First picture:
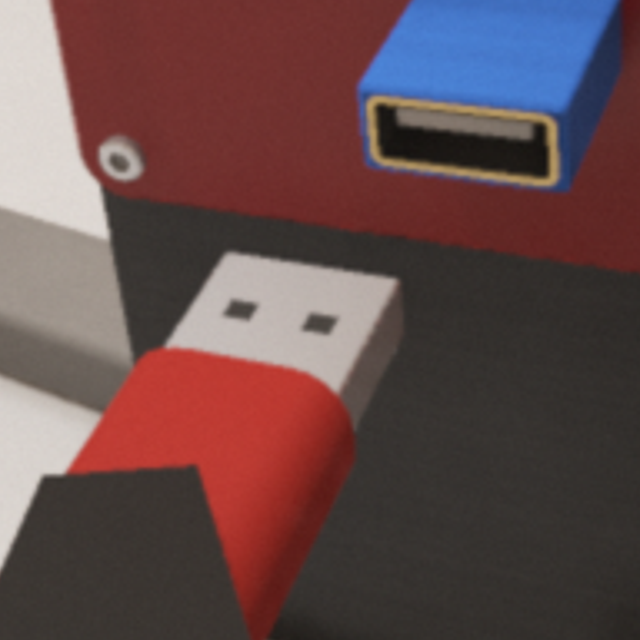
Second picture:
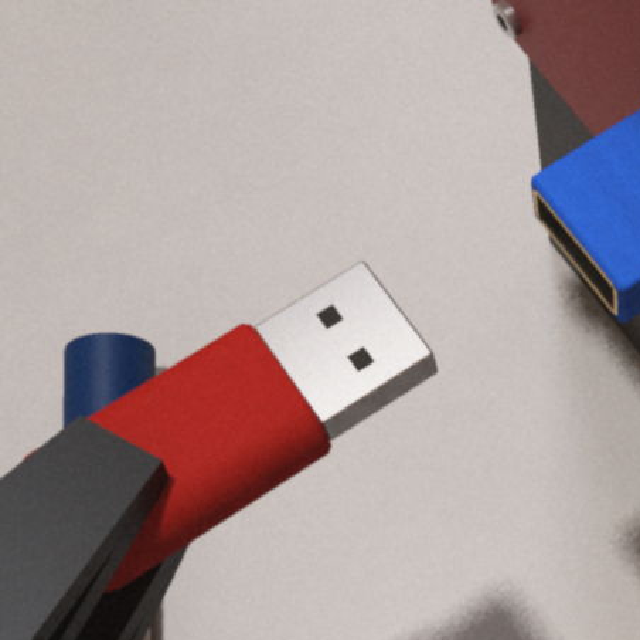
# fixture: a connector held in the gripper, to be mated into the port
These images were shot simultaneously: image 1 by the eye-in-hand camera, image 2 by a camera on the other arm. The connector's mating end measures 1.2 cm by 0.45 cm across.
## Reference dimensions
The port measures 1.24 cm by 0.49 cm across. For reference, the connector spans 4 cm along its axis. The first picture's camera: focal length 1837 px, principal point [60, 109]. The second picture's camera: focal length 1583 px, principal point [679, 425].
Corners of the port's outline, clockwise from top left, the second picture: [536, 192], [613, 288], [614, 311], [539, 218]
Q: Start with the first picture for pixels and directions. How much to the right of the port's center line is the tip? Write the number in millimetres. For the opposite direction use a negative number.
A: -4
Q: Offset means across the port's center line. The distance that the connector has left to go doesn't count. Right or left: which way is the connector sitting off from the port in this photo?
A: left
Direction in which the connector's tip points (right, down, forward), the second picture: [0.80, -0.55, 0.25]
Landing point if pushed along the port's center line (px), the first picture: [394, 152]
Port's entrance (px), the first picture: [460, 140]
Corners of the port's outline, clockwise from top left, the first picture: [373, 101], [548, 121], [550, 180], [378, 158]
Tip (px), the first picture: [314, 291]
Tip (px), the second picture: [401, 315]
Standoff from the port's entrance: 17 mm
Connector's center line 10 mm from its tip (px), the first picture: [258, 387]
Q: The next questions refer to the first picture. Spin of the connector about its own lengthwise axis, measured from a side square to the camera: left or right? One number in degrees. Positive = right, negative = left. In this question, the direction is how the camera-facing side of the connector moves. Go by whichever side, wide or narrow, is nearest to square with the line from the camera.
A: -28
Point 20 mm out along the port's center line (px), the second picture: [396, 367]
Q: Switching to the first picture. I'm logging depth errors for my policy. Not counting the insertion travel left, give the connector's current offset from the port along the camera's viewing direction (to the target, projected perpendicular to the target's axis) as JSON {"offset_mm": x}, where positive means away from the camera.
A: {"offset_mm": 4}
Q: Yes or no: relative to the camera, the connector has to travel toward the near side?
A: Yes
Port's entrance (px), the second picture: [575, 252]
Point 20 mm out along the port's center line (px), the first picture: [368, 315]
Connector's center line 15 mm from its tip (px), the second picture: [262, 402]
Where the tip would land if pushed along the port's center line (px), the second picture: [546, 223]
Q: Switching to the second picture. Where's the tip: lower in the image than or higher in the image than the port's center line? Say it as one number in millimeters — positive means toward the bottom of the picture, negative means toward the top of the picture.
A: -4
